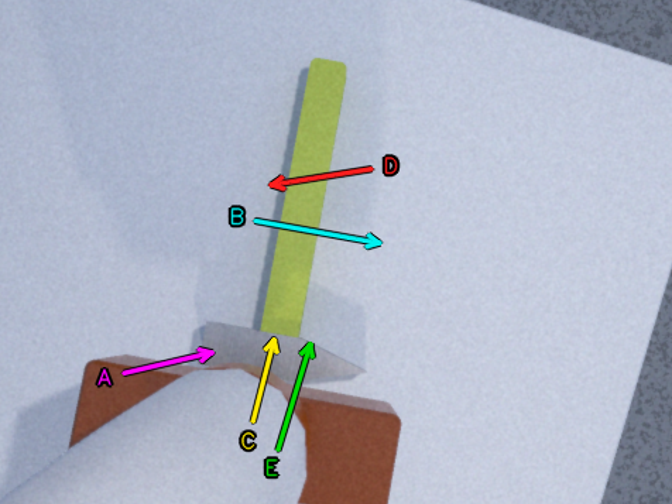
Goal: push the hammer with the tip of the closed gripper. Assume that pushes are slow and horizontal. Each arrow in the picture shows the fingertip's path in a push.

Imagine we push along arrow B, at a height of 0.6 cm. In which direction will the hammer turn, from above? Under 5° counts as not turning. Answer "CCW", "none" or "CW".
CW
